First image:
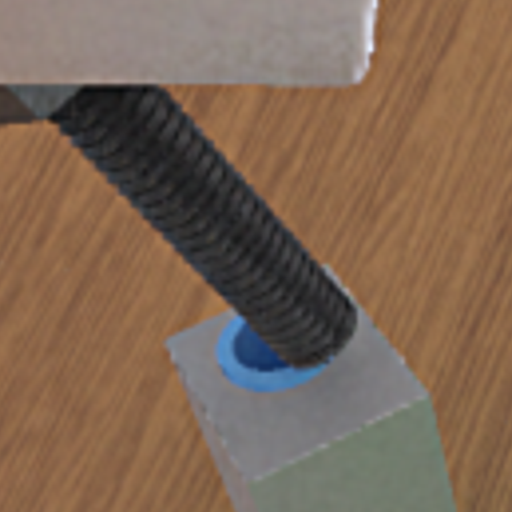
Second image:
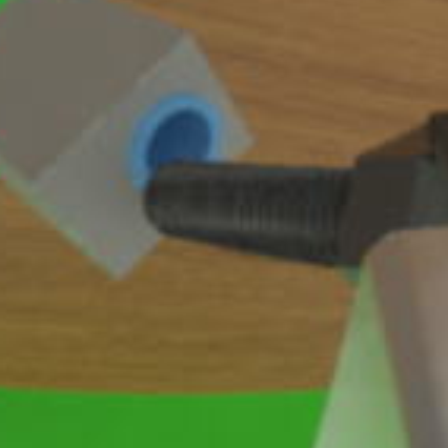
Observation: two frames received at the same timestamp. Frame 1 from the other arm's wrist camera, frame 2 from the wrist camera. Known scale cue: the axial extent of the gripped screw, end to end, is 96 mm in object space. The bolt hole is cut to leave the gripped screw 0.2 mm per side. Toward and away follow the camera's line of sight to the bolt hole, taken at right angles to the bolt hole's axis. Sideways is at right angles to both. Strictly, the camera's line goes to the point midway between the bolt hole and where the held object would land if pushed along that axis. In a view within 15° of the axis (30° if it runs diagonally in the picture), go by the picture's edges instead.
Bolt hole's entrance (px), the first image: [276, 338]
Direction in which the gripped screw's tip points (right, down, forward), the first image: [0.52, 0.57, 0.64]
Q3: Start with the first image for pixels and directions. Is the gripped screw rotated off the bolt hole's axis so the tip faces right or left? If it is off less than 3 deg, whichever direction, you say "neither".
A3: Right
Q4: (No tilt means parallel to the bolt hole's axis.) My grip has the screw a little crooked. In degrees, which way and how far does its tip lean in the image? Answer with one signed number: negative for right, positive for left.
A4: -21.3°
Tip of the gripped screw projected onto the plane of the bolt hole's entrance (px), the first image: [325, 347]
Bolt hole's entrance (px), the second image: [179, 147]
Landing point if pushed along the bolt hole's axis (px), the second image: [167, 192]
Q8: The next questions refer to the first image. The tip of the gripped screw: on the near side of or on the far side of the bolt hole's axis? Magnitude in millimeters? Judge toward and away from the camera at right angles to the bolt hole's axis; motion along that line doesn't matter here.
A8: Near side, 7 mm
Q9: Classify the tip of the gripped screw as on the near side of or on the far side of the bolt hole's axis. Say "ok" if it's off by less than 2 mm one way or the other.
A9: Near side
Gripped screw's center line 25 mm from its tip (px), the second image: [232, 205]
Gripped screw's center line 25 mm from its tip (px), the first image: [251, 259]
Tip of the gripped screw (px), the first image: [321, 335]
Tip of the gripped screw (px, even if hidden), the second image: [175, 198]
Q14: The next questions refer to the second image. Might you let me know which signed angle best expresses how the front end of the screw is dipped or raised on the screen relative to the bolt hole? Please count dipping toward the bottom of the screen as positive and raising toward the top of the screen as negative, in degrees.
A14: +13.2°
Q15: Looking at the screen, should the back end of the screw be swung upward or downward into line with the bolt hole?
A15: downward
